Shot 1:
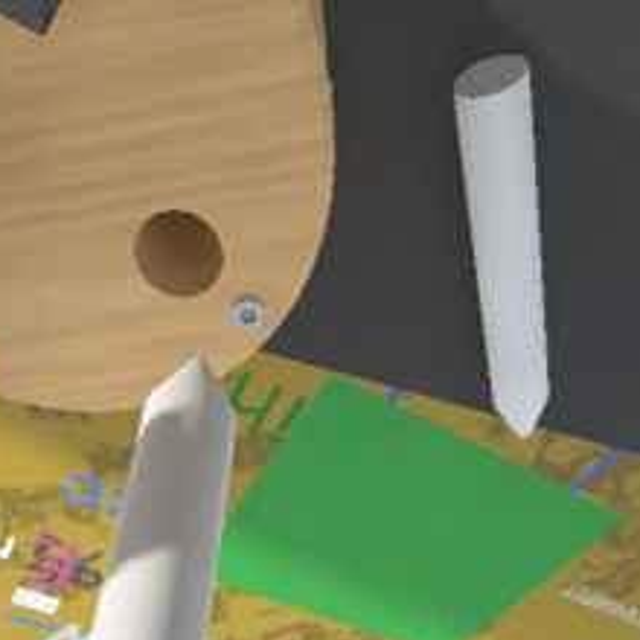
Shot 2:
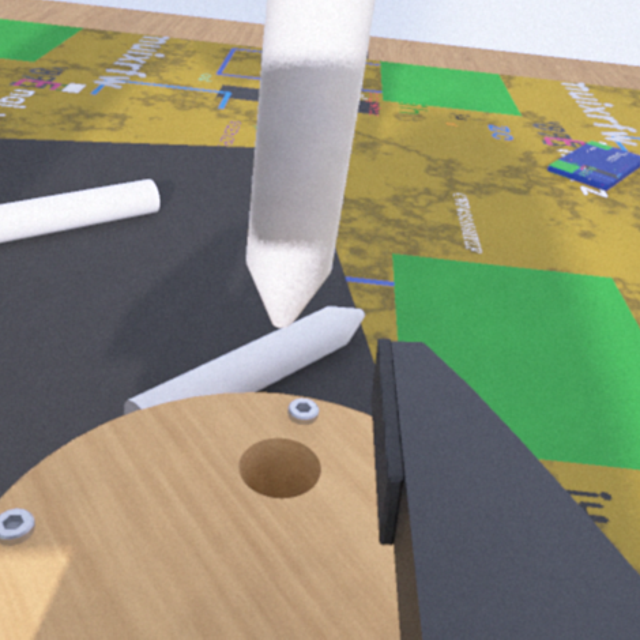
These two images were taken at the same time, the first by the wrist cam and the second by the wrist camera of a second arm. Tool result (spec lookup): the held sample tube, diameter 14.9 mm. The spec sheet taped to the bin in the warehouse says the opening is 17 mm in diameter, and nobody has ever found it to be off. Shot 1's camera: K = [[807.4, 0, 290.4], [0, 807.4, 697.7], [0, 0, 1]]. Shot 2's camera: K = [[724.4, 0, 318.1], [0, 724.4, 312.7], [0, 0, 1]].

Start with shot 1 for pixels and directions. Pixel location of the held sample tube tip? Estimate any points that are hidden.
[200, 367]
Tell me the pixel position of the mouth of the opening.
[179, 255]
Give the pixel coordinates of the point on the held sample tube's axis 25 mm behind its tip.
[181, 470]
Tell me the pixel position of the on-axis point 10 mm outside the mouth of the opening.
[176, 286]
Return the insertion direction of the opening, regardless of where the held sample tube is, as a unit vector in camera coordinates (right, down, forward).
[-0.02, -0.85, 0.52]
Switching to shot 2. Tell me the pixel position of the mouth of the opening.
[280, 466]
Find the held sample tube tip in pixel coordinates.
[281, 321]
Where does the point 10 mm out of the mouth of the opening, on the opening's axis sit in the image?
[283, 431]
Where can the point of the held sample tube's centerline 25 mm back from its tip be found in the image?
[296, 203]
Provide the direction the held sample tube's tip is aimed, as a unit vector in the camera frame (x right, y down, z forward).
[-0.13, 0.78, 0.61]
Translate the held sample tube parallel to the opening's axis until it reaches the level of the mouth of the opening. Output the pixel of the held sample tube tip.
[271, 449]
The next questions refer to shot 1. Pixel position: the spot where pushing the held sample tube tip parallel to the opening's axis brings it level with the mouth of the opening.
[206, 257]
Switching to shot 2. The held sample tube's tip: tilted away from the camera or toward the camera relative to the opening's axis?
away
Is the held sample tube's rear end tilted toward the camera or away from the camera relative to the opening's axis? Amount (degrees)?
4° toward
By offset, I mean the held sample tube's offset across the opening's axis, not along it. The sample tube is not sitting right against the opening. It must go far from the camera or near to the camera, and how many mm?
Near to the camera, by 5 mm.
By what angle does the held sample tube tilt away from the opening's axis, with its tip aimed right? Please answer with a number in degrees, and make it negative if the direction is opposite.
-2
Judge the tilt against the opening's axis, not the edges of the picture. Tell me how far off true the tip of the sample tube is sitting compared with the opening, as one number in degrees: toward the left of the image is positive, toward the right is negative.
2°
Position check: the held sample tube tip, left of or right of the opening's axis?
left
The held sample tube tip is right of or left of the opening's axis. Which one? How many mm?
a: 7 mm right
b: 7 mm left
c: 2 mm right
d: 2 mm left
d
